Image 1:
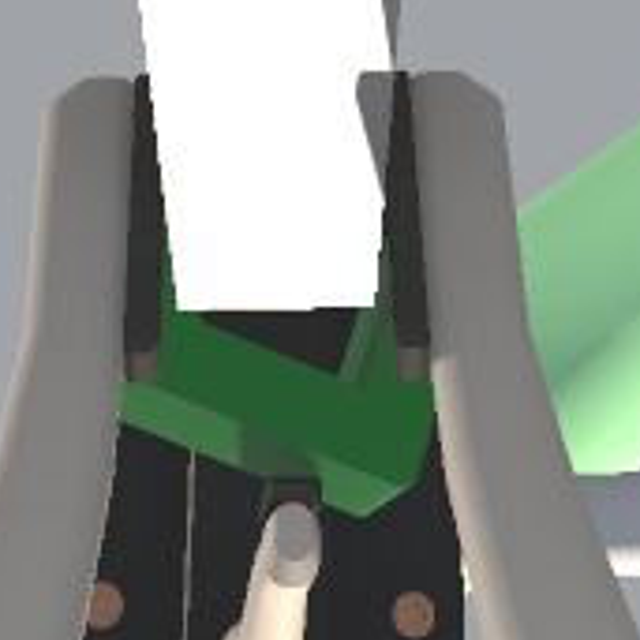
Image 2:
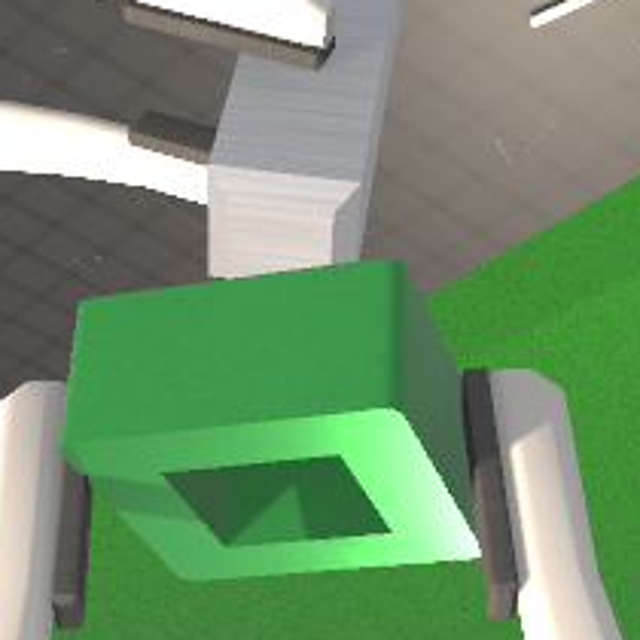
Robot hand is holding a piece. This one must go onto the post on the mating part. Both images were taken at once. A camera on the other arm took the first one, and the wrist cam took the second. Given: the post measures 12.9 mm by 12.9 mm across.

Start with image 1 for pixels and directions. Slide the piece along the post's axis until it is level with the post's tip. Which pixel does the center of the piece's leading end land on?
(310, 188)
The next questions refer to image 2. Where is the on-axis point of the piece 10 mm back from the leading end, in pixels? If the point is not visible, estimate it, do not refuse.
(280, 479)
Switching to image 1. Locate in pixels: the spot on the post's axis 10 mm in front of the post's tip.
(275, 283)
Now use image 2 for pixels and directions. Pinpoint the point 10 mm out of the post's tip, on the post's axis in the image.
(260, 330)
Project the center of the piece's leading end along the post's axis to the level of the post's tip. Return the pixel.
(314, 228)
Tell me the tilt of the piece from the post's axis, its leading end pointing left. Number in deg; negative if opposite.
7.4
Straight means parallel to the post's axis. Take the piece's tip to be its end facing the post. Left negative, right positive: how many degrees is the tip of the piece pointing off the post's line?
-7.4°
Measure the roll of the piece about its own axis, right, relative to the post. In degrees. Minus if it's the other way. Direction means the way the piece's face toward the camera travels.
-18.9
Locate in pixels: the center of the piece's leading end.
(287, 359)
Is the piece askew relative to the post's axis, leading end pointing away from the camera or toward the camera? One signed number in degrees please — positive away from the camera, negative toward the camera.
-13.2
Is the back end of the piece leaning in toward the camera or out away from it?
away
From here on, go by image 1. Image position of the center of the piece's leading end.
(309, 272)
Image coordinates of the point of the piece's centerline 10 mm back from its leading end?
(277, 307)
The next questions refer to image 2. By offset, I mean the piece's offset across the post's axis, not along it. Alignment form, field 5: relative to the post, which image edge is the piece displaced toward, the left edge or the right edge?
Right edge
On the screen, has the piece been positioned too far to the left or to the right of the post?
It has been positioned too far to the right.
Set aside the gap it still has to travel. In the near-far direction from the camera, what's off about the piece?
It's too near the camera.
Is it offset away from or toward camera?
Toward
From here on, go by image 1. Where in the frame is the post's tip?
(274, 228)
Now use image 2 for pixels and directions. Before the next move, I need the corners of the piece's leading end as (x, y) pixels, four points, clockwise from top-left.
(73, 297), (400, 252), (483, 416), (195, 447)
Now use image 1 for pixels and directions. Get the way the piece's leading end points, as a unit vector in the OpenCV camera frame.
[0.23, -0.46, -0.85]
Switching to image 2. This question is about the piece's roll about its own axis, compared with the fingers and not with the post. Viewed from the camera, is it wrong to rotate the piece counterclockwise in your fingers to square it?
Yes
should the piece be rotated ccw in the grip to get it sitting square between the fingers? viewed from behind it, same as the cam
no
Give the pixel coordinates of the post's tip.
(278, 246)
